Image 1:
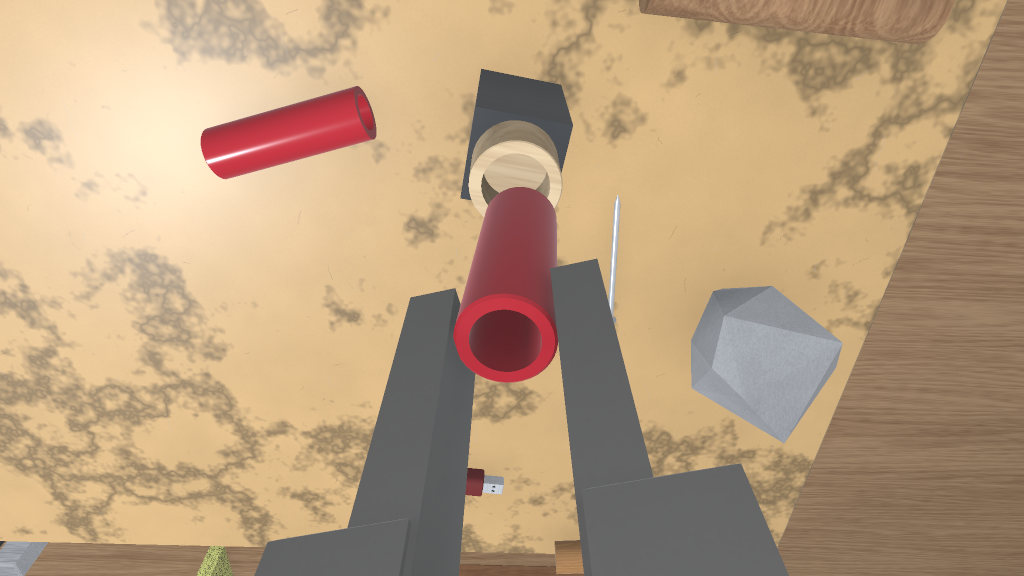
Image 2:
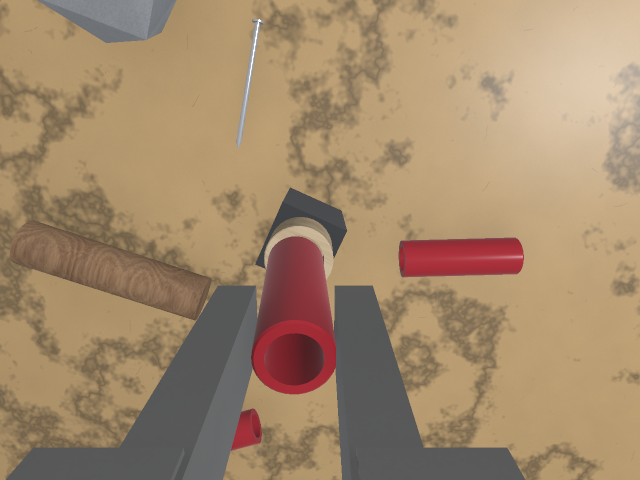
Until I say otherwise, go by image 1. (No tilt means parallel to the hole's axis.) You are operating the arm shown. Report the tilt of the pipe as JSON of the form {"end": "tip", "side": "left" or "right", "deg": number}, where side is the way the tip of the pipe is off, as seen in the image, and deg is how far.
{"end": "tip", "side": "right", "deg": 4}
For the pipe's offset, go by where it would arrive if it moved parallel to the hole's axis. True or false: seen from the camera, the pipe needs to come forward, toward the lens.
True
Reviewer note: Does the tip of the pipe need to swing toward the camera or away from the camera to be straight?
The tip needs to swing 4° toward the camera.
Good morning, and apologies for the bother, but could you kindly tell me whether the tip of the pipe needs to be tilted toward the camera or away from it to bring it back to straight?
Toward
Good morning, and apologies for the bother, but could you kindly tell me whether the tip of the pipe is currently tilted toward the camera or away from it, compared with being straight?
Away
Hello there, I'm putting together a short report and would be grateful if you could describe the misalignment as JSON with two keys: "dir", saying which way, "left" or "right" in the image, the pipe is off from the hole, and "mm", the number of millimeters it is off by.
{"dir": "right", "mm": 1}
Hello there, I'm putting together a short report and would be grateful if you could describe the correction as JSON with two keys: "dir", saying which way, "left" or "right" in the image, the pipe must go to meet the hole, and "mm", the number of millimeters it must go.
{"dir": "left", "mm": 1}
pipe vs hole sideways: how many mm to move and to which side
1 mm, left
